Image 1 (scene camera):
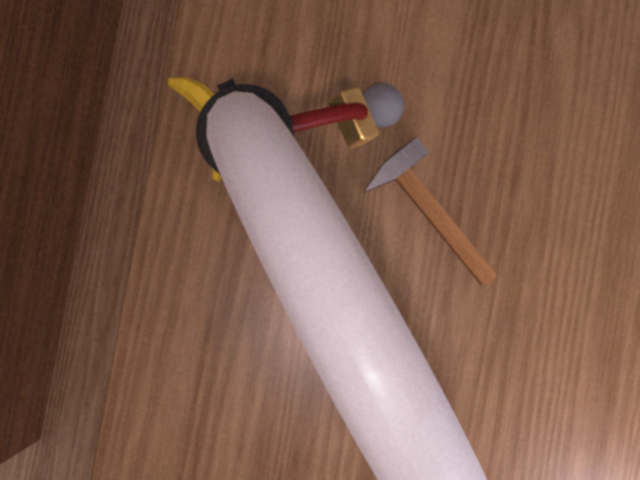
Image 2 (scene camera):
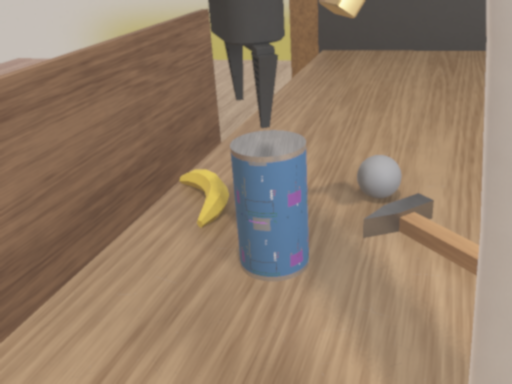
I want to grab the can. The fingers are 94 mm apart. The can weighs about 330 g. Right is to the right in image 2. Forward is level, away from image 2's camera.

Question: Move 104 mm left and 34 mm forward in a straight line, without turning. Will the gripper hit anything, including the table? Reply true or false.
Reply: false
